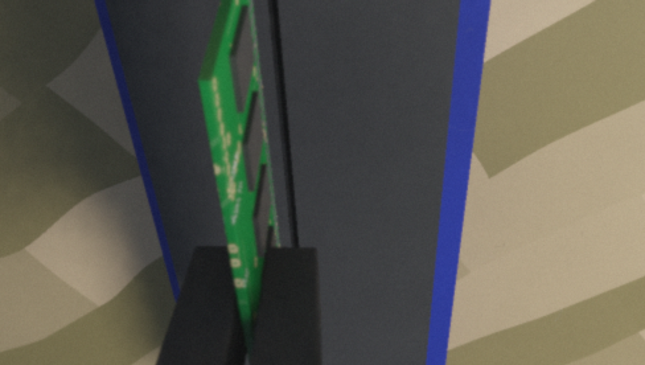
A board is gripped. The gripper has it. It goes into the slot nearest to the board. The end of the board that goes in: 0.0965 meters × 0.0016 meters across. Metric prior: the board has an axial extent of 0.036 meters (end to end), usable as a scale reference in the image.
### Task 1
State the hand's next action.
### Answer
It's lined up and straight, so guide it straight in.
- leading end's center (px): [270, 200]
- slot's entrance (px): [283, 119]
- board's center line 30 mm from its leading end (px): [253, 316]
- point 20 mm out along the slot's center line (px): [274, 177]
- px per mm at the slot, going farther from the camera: 3.9
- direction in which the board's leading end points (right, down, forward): [0.02, -0.75, 0.66]
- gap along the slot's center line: 26.9 mm
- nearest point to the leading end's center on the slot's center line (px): [271, 200]
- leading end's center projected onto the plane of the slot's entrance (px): [283, 118]
